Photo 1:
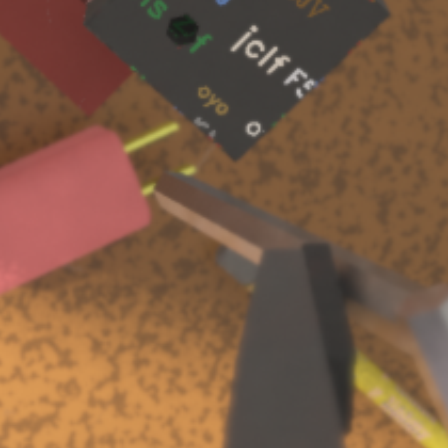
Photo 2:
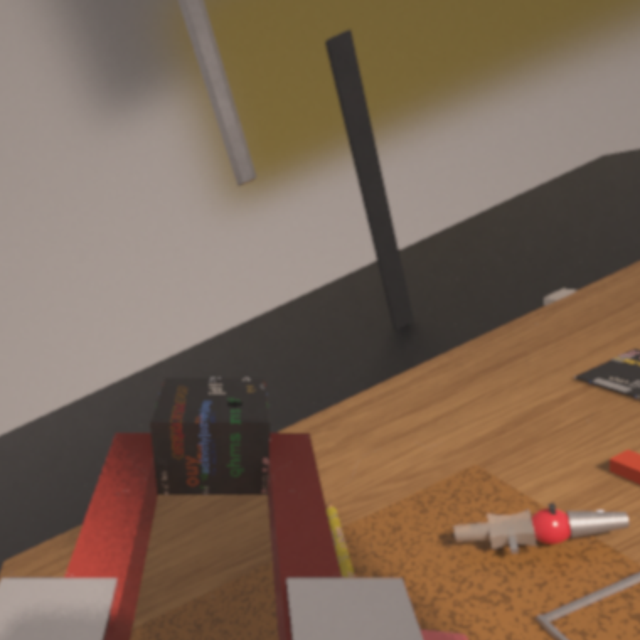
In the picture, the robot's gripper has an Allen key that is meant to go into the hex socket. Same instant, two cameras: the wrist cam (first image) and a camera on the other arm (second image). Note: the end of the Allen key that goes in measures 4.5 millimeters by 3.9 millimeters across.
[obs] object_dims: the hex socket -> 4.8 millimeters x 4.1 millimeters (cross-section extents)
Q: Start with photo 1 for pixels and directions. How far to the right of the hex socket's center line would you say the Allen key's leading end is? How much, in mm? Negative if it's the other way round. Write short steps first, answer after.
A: Tip at [171, 189], hex socket at [182, 30]
Gap along the axis ≈ 52.1 mm
Pushed straight in, it lands at [171, 46]
Its miss has a component of 11.9 px left
Scale that way ≈ 7.16 px/mm
Offset = 11.9 / 7.16 = 1.7 mm
So: -1.7
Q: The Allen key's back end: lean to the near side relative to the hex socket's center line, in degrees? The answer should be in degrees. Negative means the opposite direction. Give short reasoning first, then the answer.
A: Tip at [171, 189]
50 mm back along its center line: [329, 272]
If it were straight, that would be at [172, 434]
The difference has a component of 140.5 px to the near side
At about 11.38 px/mm, that's 140.5 / 11.38 = 12.3 mm
Its back end leans asin(12.3 / 50) = 14° that way, so its tip points to the far side
So: 14
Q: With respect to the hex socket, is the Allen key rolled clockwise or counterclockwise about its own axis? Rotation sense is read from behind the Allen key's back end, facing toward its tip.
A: Clockwise
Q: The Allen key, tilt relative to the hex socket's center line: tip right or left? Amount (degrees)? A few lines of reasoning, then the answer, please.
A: Tip at [171, 189]
50 mm back along its center line: [329, 272]
If it were straight, that would be at [172, 434]
The difference has a component of 158.0 px right
At about 12.91 px/mm, that's 158.0 / 12.91 = 12.2 mm
Its back end leans asin(12.2 / 50) = 14° that way, so its tip points left
So: Left, 14°
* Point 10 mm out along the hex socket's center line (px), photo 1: [183, 52]
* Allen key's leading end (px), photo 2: [247, 182]
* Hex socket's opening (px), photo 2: [234, 403]
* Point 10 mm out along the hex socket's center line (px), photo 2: [234, 368]
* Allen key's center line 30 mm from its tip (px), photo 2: [193, 8]
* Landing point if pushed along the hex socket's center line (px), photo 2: [245, 403]
